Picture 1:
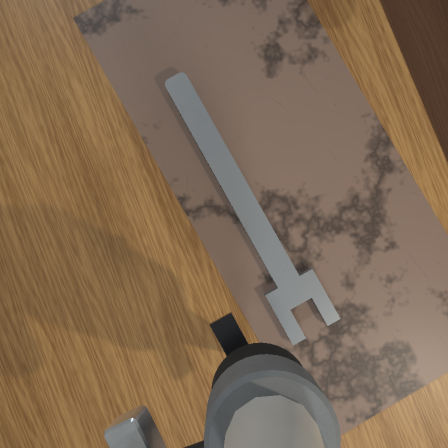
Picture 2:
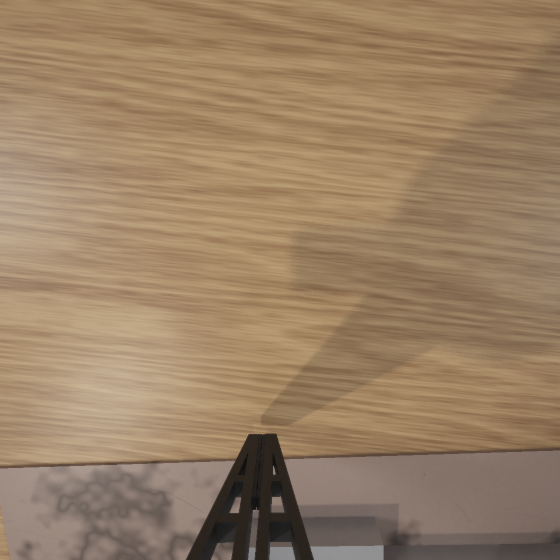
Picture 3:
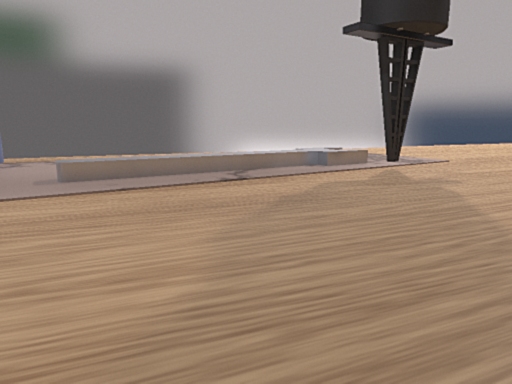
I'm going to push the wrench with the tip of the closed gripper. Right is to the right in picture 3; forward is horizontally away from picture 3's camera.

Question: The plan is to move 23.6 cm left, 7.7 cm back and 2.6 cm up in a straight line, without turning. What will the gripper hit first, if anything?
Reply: Nothing
